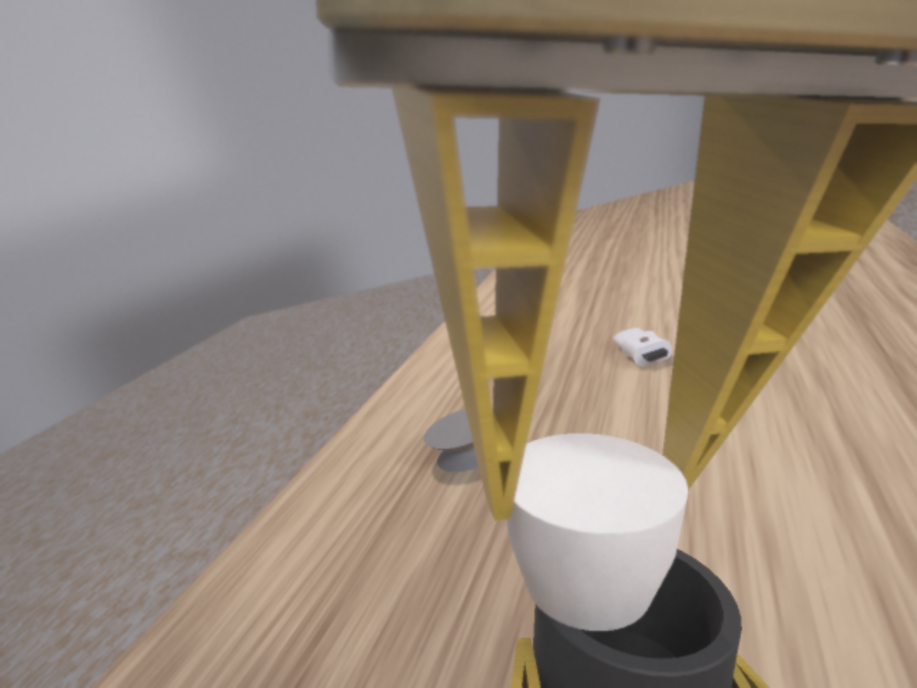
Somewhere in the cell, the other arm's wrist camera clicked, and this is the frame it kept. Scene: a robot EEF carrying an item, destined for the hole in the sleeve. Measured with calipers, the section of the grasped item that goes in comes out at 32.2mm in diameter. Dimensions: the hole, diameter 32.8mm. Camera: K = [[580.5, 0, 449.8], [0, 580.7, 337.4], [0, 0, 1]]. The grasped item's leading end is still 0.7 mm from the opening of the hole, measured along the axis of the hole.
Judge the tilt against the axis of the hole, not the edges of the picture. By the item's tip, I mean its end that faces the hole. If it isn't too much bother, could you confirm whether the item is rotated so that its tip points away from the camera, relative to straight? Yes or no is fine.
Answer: Yes
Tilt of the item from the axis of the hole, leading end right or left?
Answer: Right
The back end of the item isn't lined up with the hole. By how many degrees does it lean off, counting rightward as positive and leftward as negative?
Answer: -2°
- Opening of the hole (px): [634, 591]
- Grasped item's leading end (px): [587, 582]
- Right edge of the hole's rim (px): [722, 610]
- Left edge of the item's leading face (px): [526, 570]
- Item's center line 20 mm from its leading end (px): [590, 498]
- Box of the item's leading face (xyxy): [525, 542, 651, 630]
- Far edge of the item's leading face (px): [592, 543]
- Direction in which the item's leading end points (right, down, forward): [0.04, 0.95, 0.32]
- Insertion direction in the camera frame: [0.00, 0.95, 0.30]
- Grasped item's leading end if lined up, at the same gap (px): [634, 588]
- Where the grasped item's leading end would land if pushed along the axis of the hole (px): [586, 585]
